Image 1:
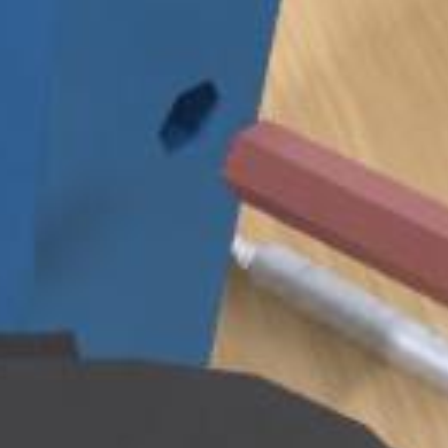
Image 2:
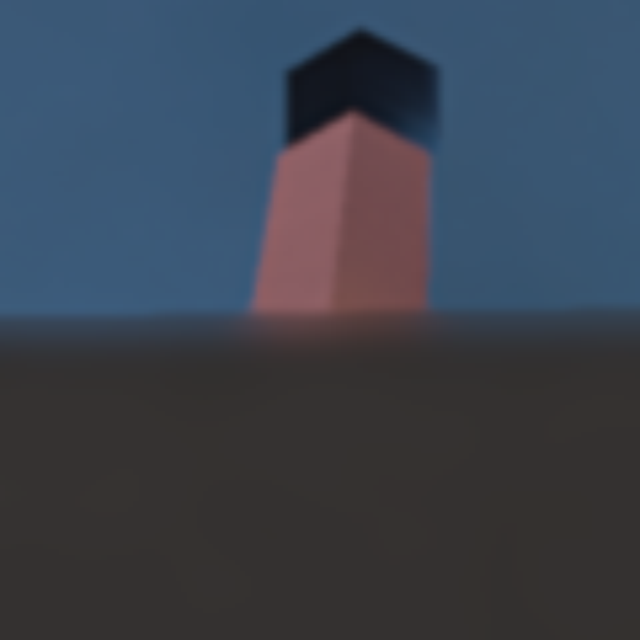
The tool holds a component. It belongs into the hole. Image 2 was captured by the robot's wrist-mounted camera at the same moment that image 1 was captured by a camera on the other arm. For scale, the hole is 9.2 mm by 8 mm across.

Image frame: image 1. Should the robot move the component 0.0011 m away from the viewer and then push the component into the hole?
No. Swing the component's tail end 8 deg toward the bottom of the picture, pivoting on its leading end. Then make that move, and slide it straight in.
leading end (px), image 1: (244, 155)
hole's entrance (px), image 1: (190, 118)
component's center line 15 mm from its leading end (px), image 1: (362, 214)
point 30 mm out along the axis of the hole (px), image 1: (400, 270)
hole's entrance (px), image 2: (362, 111)
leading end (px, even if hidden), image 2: (355, 193)
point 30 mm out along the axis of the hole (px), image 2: (402, 370)
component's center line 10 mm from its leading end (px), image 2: (348, 258)
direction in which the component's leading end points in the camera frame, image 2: [0.02, -0.44, 0.90]
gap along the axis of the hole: 0.0087 m
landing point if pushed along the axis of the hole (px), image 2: (345, 124)
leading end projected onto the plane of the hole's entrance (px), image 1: (186, 113)
